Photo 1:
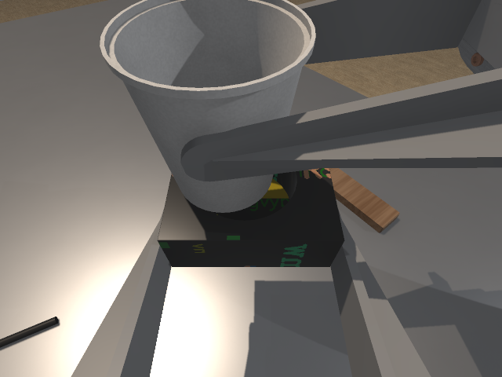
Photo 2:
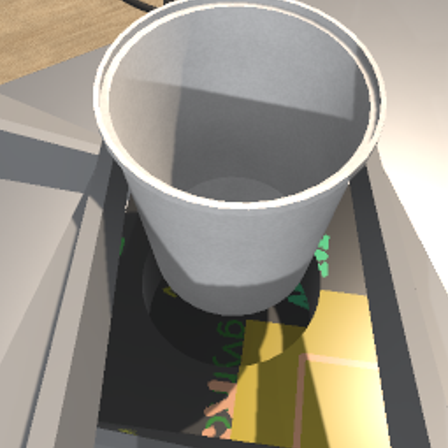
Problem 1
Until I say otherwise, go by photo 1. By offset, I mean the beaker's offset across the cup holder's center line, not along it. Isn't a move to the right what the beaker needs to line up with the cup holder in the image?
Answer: Yes
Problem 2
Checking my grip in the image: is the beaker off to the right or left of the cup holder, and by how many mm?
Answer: Left, 8.0 mm
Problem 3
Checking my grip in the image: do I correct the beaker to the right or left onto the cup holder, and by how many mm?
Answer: Right, 8.0 mm
